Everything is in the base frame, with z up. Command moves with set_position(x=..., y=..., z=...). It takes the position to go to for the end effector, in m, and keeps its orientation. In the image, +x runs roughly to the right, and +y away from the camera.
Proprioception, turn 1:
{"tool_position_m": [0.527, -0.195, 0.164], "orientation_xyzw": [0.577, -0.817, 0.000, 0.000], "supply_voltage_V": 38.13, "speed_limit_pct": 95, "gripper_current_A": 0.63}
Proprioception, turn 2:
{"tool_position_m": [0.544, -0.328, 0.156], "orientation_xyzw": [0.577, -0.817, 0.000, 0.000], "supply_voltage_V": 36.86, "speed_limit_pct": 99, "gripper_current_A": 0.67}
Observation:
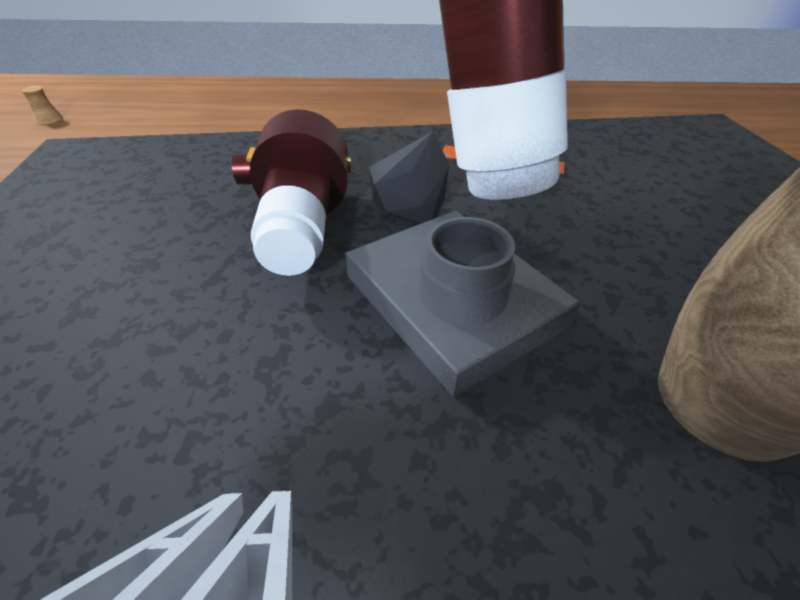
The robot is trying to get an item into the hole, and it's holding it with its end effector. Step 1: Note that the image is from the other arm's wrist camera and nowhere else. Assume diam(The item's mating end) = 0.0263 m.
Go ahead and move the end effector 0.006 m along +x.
set_position(x=0.550, y=-0.328, z=0.156)
